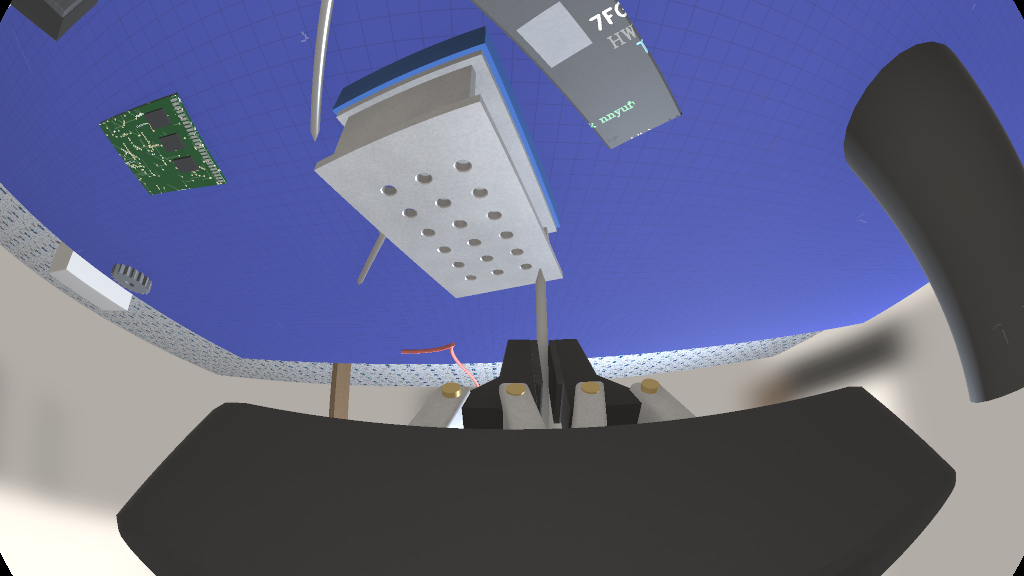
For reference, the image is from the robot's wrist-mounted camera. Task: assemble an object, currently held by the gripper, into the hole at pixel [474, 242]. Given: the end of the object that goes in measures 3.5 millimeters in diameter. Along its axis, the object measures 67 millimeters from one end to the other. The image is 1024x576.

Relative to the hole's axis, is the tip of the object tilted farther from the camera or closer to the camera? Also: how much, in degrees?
0°
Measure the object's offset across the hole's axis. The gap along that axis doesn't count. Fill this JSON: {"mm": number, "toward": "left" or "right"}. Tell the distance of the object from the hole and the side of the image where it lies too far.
{"mm": 22.1, "toward": "right"}
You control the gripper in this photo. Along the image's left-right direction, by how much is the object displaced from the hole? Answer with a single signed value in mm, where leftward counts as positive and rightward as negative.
-22.1 mm
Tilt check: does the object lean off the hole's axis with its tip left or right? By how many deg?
3° right
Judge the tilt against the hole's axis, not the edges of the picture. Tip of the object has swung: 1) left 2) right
2
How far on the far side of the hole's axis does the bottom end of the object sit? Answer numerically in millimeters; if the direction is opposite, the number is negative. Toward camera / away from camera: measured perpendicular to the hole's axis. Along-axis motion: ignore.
12.1
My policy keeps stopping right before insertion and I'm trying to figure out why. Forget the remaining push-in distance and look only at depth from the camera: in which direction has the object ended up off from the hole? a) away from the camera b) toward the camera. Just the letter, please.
a
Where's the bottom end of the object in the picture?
[540, 268]
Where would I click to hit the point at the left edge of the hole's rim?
[468, 243]
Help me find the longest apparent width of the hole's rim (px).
12
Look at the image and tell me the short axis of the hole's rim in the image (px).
7
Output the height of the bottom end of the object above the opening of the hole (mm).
4.4
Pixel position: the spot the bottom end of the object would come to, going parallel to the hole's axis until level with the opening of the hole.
[539, 257]
